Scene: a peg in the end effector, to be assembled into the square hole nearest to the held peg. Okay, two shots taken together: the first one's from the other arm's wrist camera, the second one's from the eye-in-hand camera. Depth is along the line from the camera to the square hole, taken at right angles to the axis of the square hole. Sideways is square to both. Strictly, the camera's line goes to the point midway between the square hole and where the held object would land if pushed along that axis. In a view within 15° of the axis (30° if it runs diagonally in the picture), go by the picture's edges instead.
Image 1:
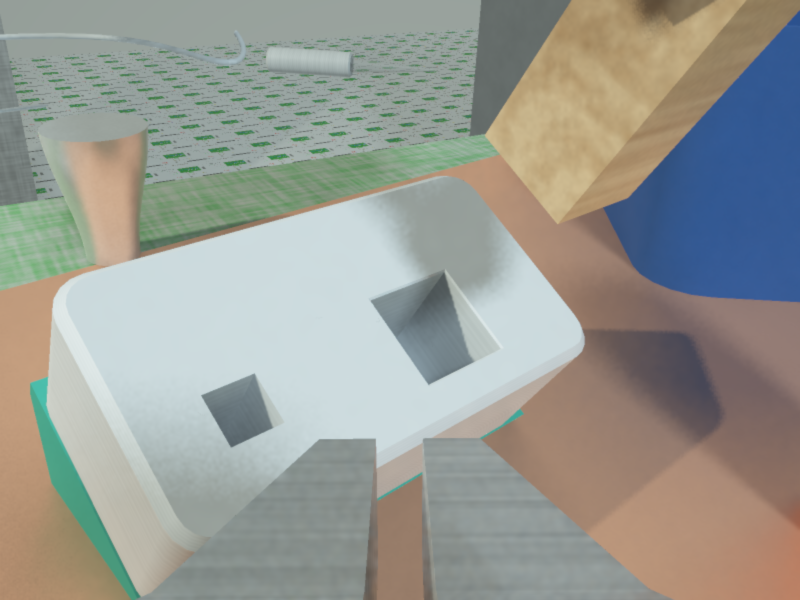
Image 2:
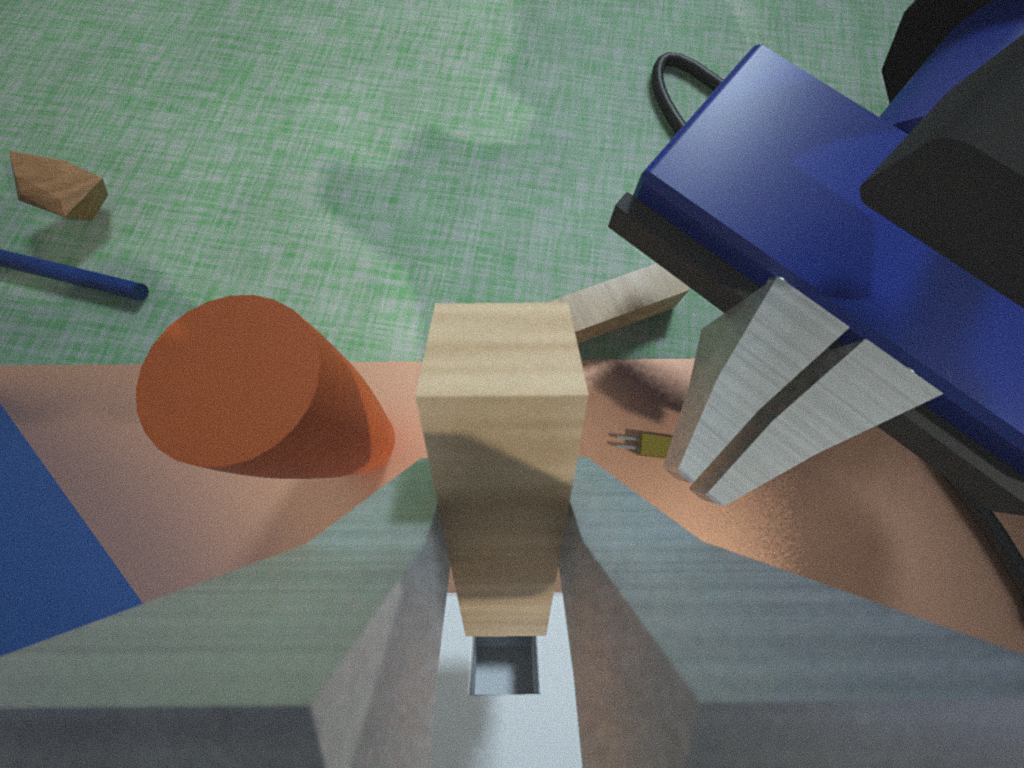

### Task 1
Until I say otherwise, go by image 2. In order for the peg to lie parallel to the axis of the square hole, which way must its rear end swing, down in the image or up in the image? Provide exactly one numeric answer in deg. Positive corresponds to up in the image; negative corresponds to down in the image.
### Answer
0
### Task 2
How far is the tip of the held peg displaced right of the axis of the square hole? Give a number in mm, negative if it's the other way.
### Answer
0.5
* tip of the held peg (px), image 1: (557, 167)
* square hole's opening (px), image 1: (437, 324)
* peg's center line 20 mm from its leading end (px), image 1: (649, 49)
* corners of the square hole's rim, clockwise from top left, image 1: (370, 299), (444, 271), (501, 347), (429, 383)
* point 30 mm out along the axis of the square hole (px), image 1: (521, 215)
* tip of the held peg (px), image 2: (505, 593)
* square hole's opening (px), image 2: (503, 653)
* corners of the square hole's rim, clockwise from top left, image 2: (472, 618), (534, 617), (539, 693), (469, 694)
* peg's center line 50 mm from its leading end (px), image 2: (503, 438)
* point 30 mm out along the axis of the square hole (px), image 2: (503, 613)
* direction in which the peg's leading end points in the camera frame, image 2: [0.01, 0.74, 0.67]
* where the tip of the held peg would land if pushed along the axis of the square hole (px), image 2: (505, 653)
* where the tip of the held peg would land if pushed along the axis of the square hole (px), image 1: (436, 325)
